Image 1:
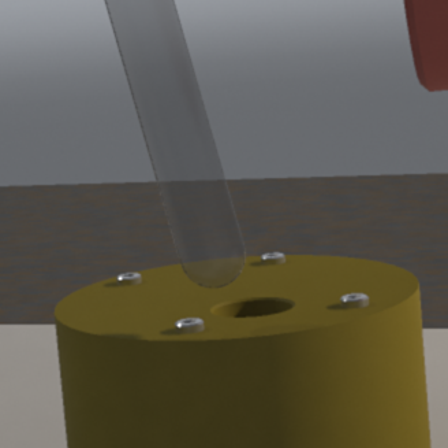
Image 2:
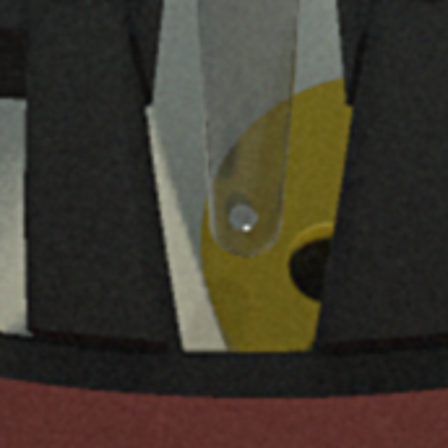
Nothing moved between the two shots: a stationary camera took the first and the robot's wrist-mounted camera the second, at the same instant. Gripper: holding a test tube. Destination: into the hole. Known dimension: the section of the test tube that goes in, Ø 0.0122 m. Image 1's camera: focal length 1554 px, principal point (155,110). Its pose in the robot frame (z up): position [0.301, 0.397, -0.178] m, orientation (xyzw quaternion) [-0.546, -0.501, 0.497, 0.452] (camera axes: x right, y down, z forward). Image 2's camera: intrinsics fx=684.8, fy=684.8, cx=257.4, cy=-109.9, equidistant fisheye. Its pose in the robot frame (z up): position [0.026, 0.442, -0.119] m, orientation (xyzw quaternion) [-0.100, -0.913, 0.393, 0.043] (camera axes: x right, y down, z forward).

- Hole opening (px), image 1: (252,307)
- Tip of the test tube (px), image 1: (221,286)
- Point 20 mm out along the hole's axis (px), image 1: (244,204)
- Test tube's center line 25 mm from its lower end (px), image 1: (183,155)
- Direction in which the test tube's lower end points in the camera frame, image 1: [0.28, 0.96, 0.03]
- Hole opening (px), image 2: (330,263)
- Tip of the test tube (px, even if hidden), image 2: (245,238)
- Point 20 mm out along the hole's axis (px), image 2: (341,230)
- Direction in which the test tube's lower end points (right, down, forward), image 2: [-0.02, 0.85, 0.53]
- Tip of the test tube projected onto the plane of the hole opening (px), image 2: (246,250)
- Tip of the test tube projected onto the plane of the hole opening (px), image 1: (225,327)
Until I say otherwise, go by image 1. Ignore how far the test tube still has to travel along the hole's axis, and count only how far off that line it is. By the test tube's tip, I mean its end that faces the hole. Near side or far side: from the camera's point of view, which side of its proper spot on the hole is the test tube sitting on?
Near side
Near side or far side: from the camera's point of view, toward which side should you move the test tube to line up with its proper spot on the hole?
Far side
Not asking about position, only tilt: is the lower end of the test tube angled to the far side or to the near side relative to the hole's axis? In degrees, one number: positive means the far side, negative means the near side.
-3
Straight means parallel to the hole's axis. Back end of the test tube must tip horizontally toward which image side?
Right
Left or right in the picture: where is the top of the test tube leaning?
Left
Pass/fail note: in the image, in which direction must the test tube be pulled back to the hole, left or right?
Right
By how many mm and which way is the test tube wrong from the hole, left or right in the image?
6 mm left
